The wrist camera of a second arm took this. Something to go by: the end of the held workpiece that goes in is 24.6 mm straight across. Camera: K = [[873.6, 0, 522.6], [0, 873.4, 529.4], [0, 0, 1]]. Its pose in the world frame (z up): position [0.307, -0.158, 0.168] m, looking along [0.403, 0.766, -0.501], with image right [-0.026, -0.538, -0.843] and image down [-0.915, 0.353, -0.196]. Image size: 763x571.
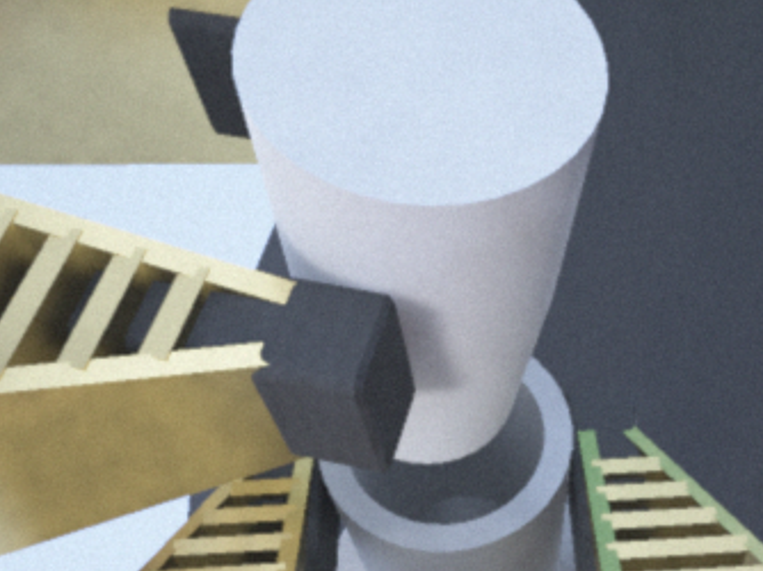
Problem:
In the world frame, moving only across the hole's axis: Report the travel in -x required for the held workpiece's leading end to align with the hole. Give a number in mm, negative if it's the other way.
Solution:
1.3
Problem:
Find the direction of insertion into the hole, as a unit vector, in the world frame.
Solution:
[0.00, 0.84, -0.54]
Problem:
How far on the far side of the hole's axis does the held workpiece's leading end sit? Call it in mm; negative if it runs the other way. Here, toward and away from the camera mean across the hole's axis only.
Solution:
1.5
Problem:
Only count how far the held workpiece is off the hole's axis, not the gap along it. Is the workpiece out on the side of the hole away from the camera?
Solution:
Yes
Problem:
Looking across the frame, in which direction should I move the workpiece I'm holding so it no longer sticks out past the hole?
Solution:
To the right.
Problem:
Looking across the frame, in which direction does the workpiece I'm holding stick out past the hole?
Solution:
To the left.
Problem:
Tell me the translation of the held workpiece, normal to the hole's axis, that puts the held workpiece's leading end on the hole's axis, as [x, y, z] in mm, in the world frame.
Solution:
[-1.3, -0.8, -1.2]
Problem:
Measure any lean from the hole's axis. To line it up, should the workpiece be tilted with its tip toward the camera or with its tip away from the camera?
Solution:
Tilt it 3° with its tip toward the camera.
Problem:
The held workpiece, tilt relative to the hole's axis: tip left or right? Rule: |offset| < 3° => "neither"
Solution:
Left
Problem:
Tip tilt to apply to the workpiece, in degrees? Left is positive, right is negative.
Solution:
-5°
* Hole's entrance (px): [445, 434]
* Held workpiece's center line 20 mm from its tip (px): [425, 272]
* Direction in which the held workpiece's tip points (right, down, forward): [-0.10, 0.37, 0.92]
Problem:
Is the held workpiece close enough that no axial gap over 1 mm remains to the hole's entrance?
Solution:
No
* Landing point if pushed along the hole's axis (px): [433, 425]
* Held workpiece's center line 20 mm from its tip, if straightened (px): [405, 266]
